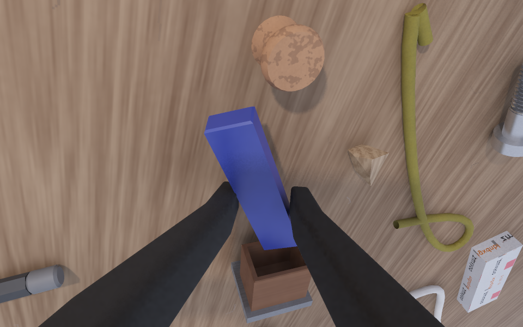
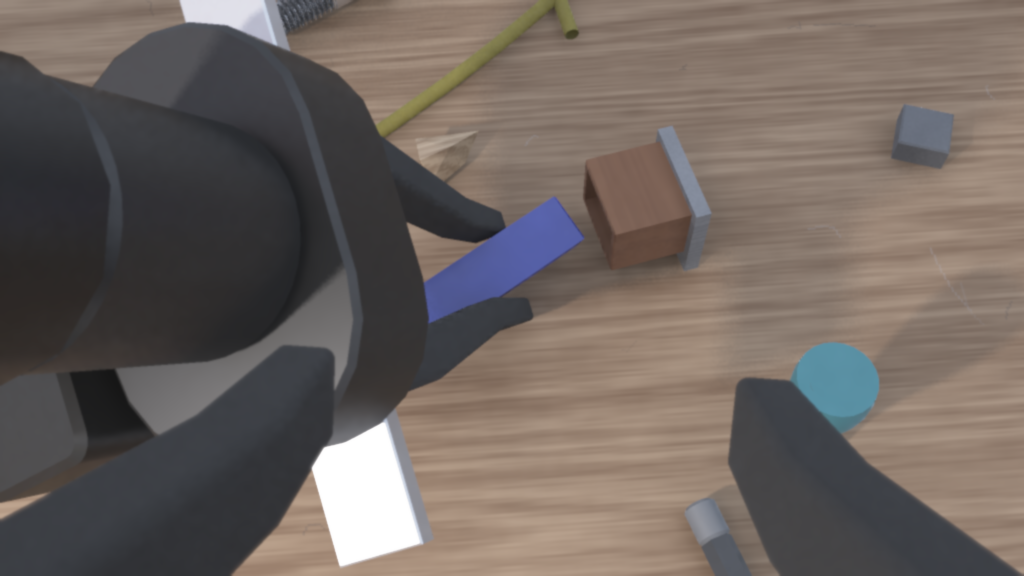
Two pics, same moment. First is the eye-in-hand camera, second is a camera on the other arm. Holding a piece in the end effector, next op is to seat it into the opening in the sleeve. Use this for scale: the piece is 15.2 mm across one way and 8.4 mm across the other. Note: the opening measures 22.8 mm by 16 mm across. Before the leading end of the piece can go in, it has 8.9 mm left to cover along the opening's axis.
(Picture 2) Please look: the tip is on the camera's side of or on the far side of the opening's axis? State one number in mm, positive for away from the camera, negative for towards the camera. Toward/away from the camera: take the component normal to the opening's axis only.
1.7

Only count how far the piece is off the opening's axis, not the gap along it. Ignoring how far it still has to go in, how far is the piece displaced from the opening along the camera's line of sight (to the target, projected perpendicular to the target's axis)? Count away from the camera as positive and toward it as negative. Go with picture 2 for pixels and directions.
+1.7 mm

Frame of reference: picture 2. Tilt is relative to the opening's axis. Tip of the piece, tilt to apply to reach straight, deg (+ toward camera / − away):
10°

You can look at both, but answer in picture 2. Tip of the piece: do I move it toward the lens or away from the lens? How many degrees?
Toward the lens, 10°

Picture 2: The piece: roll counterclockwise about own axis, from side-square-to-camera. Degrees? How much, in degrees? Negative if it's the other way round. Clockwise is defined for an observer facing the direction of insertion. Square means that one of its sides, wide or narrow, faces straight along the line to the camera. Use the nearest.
5

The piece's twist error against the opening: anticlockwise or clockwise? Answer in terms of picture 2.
The twist error is clockwise.

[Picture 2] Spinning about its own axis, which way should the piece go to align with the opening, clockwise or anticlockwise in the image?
It should go anticlockwise.

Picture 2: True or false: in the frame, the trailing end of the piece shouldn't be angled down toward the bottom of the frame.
True
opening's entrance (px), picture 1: (276, 255)
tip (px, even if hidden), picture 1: (281, 240)
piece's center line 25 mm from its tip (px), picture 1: (266, 204)
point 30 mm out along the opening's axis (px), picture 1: (284, 208)
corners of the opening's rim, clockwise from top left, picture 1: (247, 246), (293, 236), (307, 265), (257, 277)
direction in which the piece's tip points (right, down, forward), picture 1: [0.28, 0.70, 0.66]
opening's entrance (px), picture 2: (597, 215)
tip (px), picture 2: (567, 220)
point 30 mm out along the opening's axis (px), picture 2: (499, 240)
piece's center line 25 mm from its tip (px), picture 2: (499, 265)
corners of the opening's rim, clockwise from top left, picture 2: (587, 169), (612, 233), (608, 261), (584, 199)
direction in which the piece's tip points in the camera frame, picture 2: [0.79, -0.54, 0.27]
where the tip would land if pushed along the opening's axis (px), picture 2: (595, 212)
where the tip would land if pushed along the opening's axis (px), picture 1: (279, 253)

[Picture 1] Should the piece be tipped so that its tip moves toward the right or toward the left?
Its tip should move toward the left.
